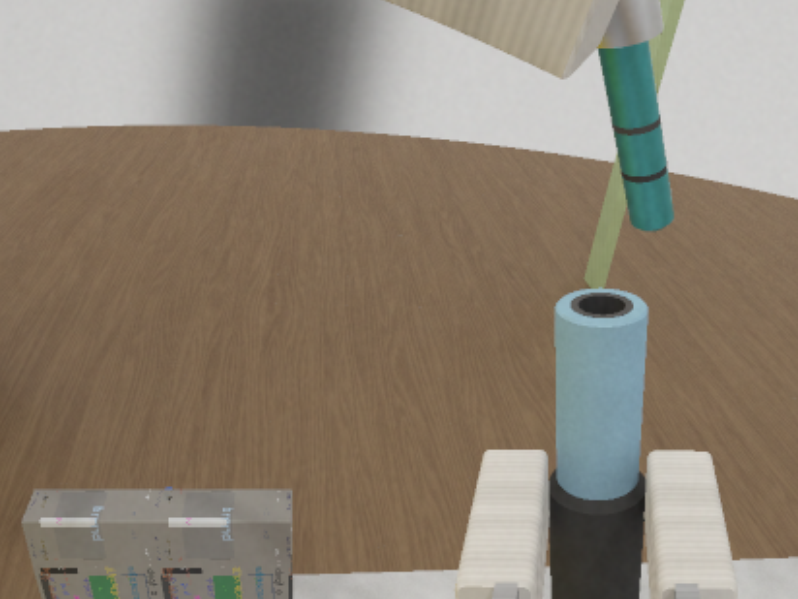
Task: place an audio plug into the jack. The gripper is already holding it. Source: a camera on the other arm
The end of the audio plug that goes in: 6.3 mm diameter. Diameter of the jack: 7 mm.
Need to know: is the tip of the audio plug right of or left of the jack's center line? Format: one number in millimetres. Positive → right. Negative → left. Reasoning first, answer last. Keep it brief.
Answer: Tip at (652, 223), jack at (601, 305)
Gap along the axis ≈ 12.2 mm
Pushed straight in, it lands at (648, 299)
Its miss has a component of 46.3 px right
Scale that way ≈ 6.75 px/mm
Offset = 46.3 / 6.75 = 6.9 mm
Answer: 6.9

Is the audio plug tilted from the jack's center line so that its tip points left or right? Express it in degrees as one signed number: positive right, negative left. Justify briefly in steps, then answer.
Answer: Tip at (652, 223)
30 mm back along its center line: (620, 32)
If it were straight, that would be at (664, 17)
The difference has a component of 43.6 px left
At about 7.94 px/mm, that's 43.6 / 7.94 = 5.5 mm
Its back end leans asin(5.5 / 30) = 11° that way, so its tip points right
Answer: 11

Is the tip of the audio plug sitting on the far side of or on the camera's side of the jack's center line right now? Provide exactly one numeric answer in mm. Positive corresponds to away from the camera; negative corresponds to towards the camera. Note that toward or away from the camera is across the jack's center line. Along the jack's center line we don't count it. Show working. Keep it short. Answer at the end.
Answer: Tip at (652, 223), jack at (601, 305)
Gap along the axis ≈ 12.2 mm
Pushed straight in, it lands at (648, 299)
Its miss has a component of 7.5 px away from the camera
Scale that way ≈ 2.67 px/mm
Offset = 7.5 / 2.67 = 2.8 mm
Answer: 2.8

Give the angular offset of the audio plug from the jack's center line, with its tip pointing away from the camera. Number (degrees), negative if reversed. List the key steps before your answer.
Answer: If it were straight, the audio plug would be seen about 72° from end-on
It's seen about 56° from end-on
Its back end leans 72 - 56 = 16° towards the camera, so its tip points away from the camera
Answer: 16

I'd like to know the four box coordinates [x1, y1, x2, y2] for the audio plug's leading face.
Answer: [637, 214, 668, 231]

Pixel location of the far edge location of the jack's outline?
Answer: (602, 295)

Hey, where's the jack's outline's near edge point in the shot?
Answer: (600, 314)

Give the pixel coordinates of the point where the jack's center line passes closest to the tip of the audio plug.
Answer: (604, 227)
